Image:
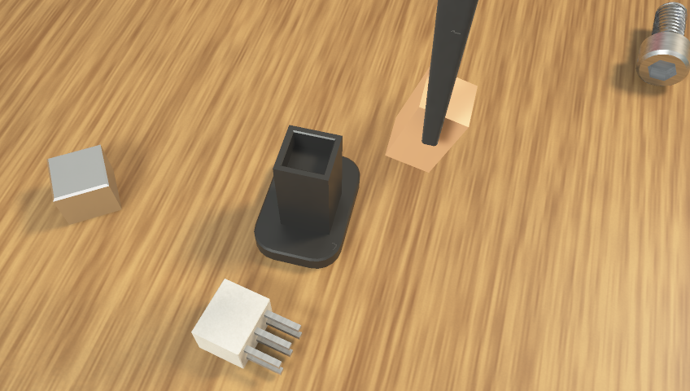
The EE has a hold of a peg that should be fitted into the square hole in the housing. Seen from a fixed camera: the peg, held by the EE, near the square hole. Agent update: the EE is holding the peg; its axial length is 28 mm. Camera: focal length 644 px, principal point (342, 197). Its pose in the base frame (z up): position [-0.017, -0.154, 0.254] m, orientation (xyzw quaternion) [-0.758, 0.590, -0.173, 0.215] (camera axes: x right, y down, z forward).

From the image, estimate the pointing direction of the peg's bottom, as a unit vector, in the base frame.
[0.05, 0.28, -0.96]

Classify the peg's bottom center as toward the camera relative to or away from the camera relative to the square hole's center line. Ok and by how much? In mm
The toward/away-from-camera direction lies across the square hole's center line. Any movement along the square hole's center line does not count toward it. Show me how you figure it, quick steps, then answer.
Bottom at (412, 144), square hole at (308, 152)
Gap along the axis ≈ 39.3 mm
Pushed straight in, it lands at (401, 209)
Its miss has a component of 53.0 px toward the camera
Scale that way ≈ 2.2 px/mm
Offset = 53.0 / 2.2 = 24.1 mm
So: toward, 24.1 mm

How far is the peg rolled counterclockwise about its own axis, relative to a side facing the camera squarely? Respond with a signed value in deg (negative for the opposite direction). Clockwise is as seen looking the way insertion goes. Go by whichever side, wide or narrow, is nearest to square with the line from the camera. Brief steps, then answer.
Across its bottom, its midline runs from (390, 136) to (433, 153)
Square to the camera, that would run from (393, 130) to (430, 159)
So it's rolled about 18° counterclockwise
So: 18

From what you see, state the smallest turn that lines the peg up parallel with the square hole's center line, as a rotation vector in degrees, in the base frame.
[-16, 3, 0]

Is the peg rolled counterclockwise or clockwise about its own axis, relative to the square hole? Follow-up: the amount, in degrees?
clockwise, 1 deg

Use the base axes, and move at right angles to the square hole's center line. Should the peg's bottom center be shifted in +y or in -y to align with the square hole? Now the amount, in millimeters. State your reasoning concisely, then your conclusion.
Move right ≈ -36.1 mm, along [0.20, -0.98, 0.00]
Move away from the camera ≈ 24.1 mm, along [0.98, 0.20, 0.00]
y: -36.1 × -0.98 + 24.1 × 0.2 = 40.2 mm
So: +y, 40.2 mm

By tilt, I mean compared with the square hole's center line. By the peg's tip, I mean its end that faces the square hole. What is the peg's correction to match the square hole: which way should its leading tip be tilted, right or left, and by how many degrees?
Right, 15 degrees

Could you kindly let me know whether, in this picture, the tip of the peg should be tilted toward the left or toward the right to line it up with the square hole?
The tip should be tilted toward the right.

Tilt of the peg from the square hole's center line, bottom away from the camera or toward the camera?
away
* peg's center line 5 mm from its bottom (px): (417, 137)
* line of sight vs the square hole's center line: 36 deg
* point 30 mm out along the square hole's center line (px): (305, 101)
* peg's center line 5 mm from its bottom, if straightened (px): (413, 135)
